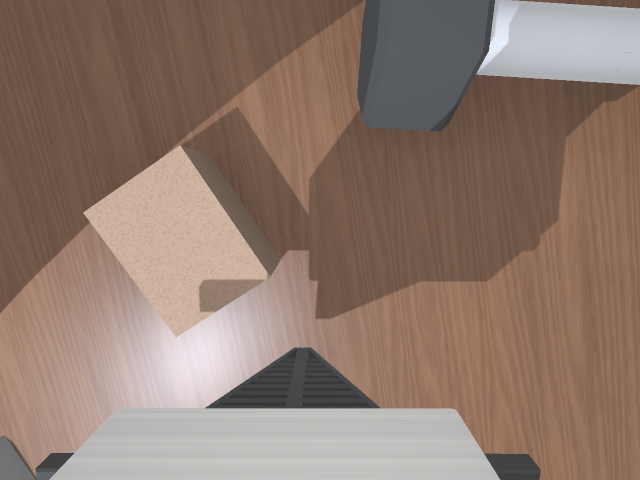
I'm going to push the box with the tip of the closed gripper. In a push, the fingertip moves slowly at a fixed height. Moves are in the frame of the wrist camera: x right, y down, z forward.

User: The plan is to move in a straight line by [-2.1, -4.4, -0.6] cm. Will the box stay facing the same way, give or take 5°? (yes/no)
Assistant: no

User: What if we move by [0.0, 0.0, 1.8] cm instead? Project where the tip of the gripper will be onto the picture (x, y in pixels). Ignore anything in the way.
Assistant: [304, 340]

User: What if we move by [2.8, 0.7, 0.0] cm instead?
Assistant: [364, 368]

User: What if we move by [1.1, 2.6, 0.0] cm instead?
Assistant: [326, 408]

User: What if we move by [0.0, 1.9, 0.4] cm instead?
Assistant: [303, 390]
